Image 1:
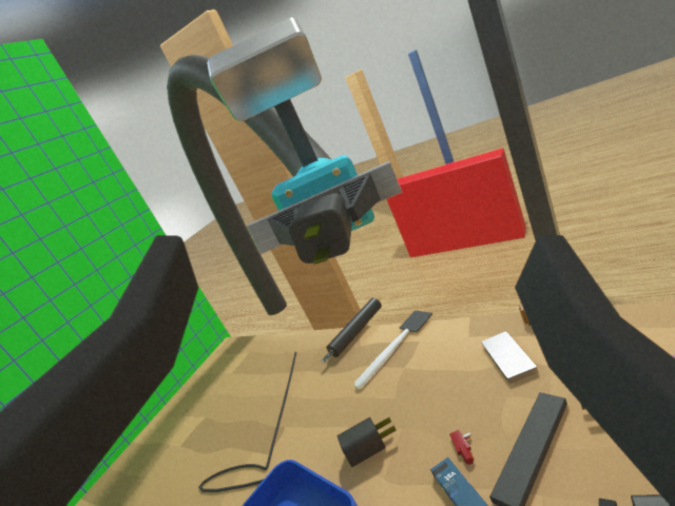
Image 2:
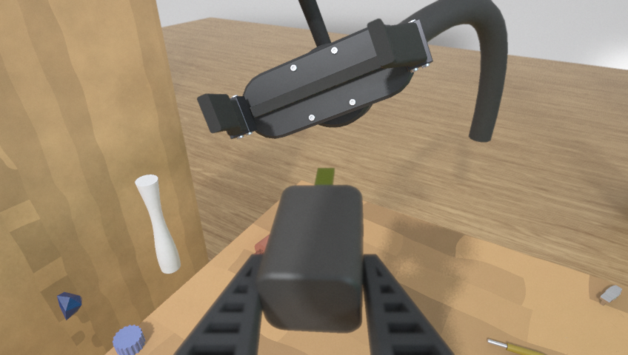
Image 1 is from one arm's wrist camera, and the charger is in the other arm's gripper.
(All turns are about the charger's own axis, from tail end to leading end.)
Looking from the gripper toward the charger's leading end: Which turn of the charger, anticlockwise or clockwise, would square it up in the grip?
clockwise
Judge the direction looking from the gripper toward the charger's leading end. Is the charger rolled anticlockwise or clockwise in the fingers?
anticlockwise
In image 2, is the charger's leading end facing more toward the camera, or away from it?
away
